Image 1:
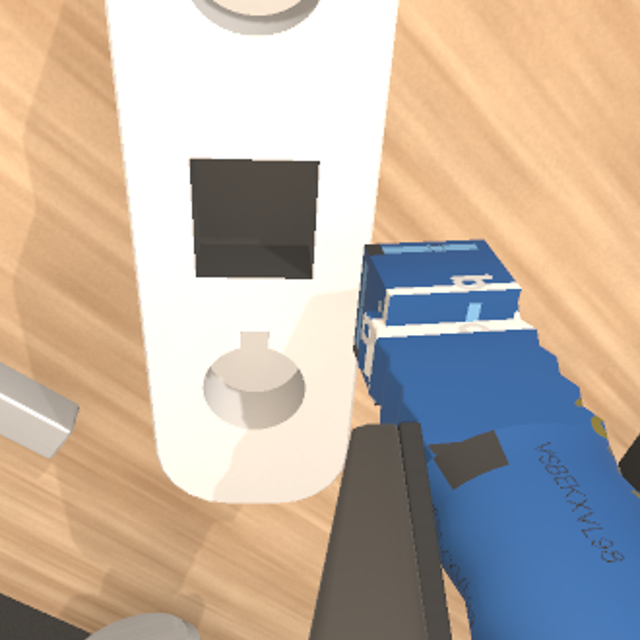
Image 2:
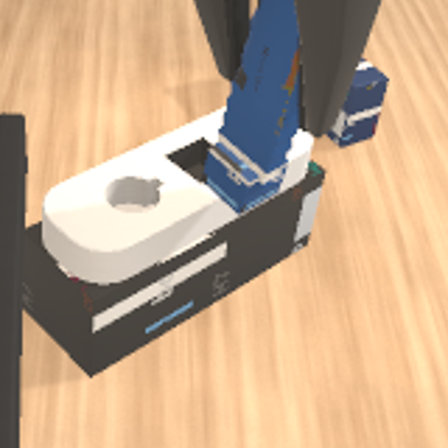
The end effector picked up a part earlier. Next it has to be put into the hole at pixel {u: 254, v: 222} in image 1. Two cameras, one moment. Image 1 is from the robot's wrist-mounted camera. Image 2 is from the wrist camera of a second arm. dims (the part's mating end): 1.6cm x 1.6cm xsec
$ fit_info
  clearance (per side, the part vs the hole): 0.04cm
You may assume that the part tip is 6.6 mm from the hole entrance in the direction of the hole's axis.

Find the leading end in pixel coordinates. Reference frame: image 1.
(414, 294)

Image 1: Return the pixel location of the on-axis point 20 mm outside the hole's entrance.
(253, 296)

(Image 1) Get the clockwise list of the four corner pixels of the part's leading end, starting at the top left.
(365, 244), (478, 239), (457, 338), (354, 344)

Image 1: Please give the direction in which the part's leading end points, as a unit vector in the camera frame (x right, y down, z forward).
[-0.16, -0.67, 0.72]

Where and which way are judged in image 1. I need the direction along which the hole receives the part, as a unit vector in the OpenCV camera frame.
[-0.03, -0.67, 0.74]

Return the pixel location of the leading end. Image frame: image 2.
(239, 188)

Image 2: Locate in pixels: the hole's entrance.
(202, 159)

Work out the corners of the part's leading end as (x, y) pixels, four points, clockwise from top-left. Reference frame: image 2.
(202, 182), (239, 162), (275, 194), (238, 215)

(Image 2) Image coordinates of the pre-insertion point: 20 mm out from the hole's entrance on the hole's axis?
(209, 106)

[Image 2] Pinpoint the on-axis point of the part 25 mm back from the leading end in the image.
(259, 123)

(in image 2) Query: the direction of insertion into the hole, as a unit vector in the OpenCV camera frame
[-0.05, 0.78, 0.62]

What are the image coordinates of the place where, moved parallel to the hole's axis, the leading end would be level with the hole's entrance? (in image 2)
(236, 205)

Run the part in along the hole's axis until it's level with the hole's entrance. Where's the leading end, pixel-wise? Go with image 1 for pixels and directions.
(407, 270)

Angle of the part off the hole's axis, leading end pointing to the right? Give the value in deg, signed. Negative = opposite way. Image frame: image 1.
-7

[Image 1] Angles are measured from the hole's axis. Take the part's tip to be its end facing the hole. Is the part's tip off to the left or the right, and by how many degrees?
The left, 7°

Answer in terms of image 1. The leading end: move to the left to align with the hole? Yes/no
yes

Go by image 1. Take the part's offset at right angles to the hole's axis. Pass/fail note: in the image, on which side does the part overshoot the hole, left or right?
Right

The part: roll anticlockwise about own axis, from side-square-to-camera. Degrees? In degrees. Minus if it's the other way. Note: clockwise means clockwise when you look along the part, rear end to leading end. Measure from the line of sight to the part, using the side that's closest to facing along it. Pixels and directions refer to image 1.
-33

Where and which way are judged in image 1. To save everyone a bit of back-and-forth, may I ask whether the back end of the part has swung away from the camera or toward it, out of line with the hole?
Away

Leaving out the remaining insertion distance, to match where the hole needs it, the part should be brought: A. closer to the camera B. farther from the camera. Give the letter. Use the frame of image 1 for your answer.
A

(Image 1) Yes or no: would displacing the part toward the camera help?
Yes

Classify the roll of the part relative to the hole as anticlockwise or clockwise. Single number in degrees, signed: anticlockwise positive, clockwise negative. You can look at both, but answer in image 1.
0
